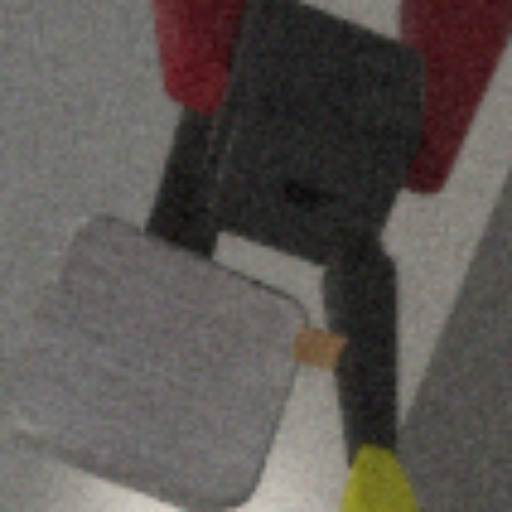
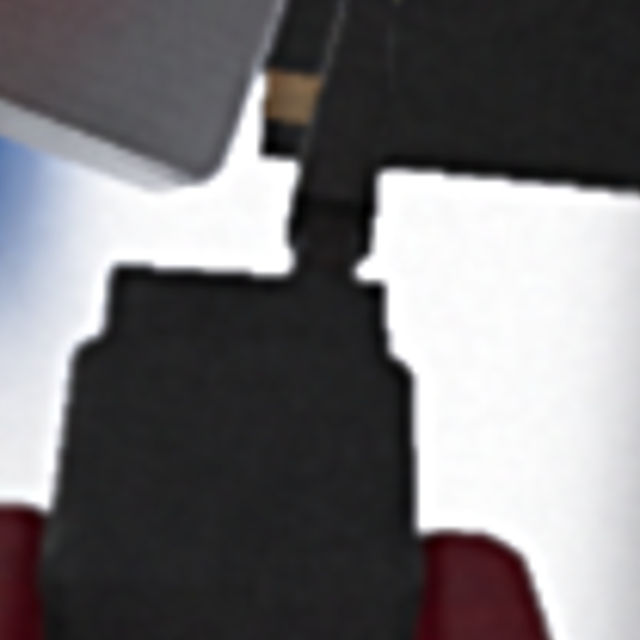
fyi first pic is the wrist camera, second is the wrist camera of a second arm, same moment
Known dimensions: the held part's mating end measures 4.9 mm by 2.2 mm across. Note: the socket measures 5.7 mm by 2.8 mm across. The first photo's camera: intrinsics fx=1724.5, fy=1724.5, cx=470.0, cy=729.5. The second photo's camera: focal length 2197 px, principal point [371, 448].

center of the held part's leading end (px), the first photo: [356, 242]
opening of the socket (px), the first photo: [305, 197]
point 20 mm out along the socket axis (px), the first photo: [290, 310]
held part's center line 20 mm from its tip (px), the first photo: [366, 371]
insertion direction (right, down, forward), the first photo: [0.00, -0.74, 0.68]
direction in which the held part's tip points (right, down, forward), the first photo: [-0.09, -0.76, 0.65]
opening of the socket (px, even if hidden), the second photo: [245, 353]
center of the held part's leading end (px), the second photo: [321, 281]
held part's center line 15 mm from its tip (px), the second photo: [346, 136]
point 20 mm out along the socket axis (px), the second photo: [258, 141]
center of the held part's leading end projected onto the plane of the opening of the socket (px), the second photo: [318, 399]
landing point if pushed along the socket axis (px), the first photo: [361, 184]
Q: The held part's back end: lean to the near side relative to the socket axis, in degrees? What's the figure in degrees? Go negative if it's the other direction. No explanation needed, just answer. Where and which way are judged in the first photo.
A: -1
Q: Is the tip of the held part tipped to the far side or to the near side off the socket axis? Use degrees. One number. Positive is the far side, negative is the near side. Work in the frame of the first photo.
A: -1
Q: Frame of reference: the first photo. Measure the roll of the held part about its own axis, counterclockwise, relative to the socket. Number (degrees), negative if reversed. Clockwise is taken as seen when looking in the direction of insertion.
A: 1
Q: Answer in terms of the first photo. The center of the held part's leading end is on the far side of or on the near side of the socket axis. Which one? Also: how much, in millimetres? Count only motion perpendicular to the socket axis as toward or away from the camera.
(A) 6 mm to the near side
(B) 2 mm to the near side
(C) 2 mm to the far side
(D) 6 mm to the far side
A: B
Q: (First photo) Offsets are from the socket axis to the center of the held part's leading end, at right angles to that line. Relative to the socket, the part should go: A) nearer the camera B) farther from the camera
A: B
